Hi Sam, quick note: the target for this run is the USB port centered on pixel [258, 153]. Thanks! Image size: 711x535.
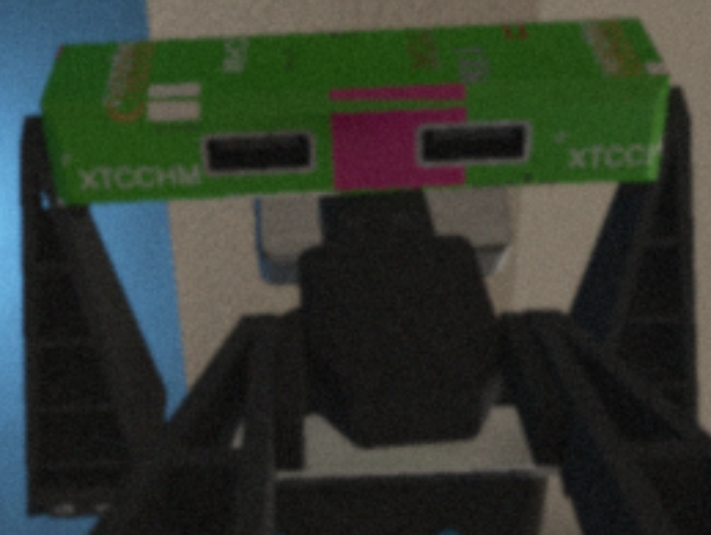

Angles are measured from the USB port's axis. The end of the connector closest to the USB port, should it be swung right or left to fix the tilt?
It should be swung right.

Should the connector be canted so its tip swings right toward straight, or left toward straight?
Right

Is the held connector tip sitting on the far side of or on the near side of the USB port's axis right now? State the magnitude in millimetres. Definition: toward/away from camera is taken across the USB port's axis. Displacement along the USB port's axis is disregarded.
1.4 mm to the far side

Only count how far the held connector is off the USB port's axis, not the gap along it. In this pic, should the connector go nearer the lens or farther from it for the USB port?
Nearer

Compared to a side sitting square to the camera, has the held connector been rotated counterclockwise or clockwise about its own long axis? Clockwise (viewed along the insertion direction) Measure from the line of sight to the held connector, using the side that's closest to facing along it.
clockwise

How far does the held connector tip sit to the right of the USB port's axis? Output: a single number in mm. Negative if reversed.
12.9

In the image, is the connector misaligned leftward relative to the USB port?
No

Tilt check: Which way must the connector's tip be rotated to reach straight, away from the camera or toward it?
The tip must be rotated 3° toward the camera.

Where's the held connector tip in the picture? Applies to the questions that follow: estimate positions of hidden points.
(371, 207)

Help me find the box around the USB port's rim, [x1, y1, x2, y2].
[205, 134, 310, 171]

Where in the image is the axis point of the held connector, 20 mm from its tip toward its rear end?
(396, 325)

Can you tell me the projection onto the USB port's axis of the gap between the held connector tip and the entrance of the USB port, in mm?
9.2

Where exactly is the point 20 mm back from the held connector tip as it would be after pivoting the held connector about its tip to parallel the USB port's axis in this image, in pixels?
(383, 334)

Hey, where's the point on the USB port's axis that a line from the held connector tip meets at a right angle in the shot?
(256, 200)
